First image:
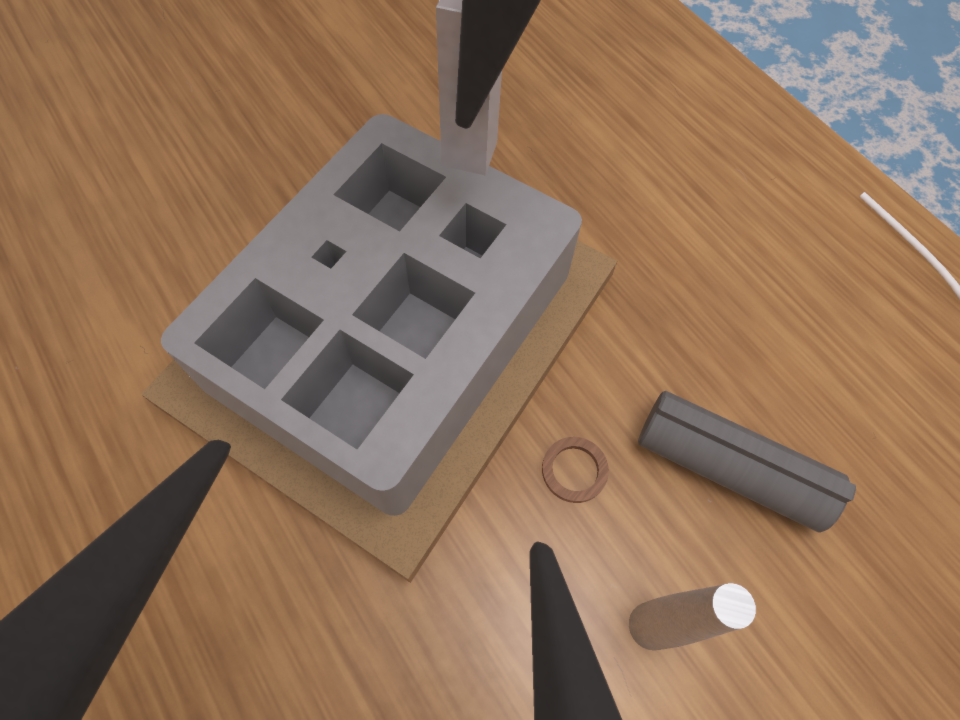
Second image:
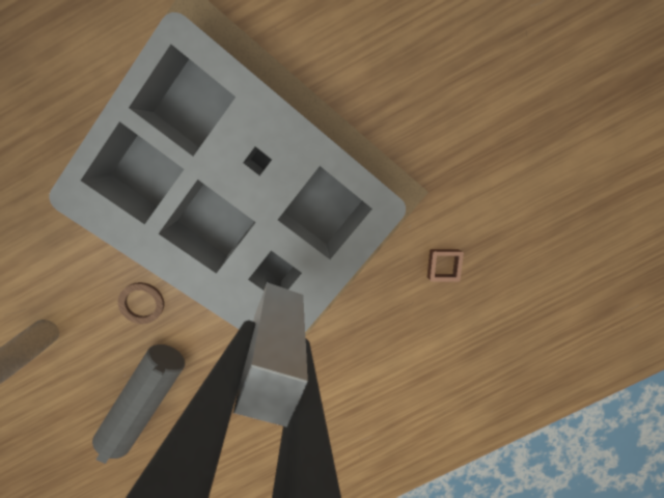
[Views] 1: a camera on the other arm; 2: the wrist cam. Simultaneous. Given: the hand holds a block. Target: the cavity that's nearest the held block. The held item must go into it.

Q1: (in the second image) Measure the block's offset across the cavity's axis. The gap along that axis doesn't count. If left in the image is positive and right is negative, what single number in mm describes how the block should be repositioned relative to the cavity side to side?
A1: +4.3 mm
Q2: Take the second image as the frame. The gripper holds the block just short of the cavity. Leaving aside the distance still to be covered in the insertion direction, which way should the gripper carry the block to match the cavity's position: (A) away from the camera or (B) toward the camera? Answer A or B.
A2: A
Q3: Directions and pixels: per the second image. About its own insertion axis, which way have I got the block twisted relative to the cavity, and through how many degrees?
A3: Counterclockwise, through 17 degrees.
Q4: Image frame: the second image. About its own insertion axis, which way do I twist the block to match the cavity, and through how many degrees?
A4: Clockwise, through 17 degrees.
